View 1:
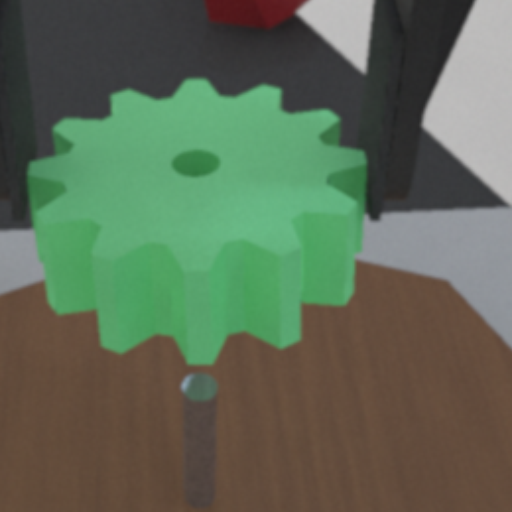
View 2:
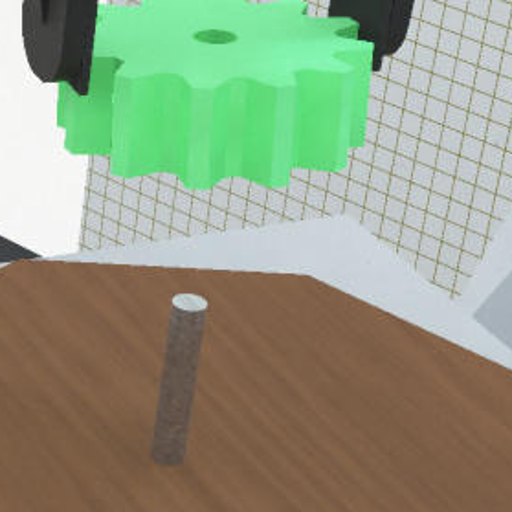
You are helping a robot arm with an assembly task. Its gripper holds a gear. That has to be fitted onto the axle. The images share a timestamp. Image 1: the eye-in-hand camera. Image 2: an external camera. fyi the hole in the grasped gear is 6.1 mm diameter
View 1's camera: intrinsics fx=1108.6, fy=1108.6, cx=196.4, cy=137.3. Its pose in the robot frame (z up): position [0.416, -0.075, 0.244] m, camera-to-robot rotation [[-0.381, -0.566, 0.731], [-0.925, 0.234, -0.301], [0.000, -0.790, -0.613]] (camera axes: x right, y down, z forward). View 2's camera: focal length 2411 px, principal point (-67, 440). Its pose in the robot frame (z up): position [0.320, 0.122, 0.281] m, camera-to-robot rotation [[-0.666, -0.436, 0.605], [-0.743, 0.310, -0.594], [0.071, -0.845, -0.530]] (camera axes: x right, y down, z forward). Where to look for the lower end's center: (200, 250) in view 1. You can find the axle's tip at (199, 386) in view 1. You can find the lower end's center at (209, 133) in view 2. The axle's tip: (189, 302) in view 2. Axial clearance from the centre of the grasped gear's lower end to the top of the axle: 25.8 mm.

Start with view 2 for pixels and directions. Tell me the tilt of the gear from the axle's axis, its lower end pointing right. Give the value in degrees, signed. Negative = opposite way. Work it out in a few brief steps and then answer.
Lower end at (209, 133)
10 mm back along its center line: (213, 63)
If it were straight, that would be at (219, 65)
The difference has a component of 5.8 px left
At about 7.43 px/mm, that's 5.8 / 7.43 = 0.8 mm
Its rear end leans asin(0.8 / 10) = 5° that way, so its lower end points right
Answer: 5
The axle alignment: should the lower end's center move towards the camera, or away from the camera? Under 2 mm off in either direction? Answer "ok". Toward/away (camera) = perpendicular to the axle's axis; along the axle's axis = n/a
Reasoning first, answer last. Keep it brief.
View 2: lower end at (209, 133), axle at (189, 302)
View 1: lower end at (200, 250), axle at (199, 386)
Let g be the gap along the axis, d the offset away from view 2's camera, and s the offset to the right in view 2
s ≈ -0.6 mm
In view 2 it looks 23.3 mm out along the axis: 0.88 g + 0.47 d = 23.3
In view 1 it looks 0.0 mm across the axis (right is positive): 0.47 d + 0.88 s = 0.0
Solving: g = 25.9 mm, d = 1.1 mm
Answer: ok
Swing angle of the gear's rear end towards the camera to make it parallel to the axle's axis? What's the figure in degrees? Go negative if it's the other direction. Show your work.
Lower end at (209, 133)
10 mm back along its center line: (213, 63)
If it were straight, that would be at (219, 65)
The difference has a component of 1.8 px away from the camera
At about 2.87 px/mm, that's 1.8 / 2.87 = 0.6 mm
Its rear end leans asin(0.6 / 10) = 3° that way, so its lower end points towards the camera
Answer: 3
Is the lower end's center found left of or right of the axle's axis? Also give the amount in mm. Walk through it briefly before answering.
Lower end at (209, 133), axle at (189, 302)
Gap along the axis ≈ 25.8 mm
Pushed straight on, it lands at (185, 298)
Its miss has a component of 4.4 px left
Scale that way ≈ 7.04 px/mm
Offset = 4.4 / 7.04 = 0.6 mm
Answer: 0.6 mm left
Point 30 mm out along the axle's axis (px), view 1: (200, 233)
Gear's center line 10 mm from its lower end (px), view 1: (197, 187)
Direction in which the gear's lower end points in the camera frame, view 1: [0.04, 0.84, 0.54]
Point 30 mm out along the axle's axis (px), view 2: (217, 109)
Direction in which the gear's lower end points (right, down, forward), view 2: [0.00, 0.88, 0.47]
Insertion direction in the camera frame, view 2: [-0.07, 0.84, 0.53]
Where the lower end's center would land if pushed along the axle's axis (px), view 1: (199, 380)
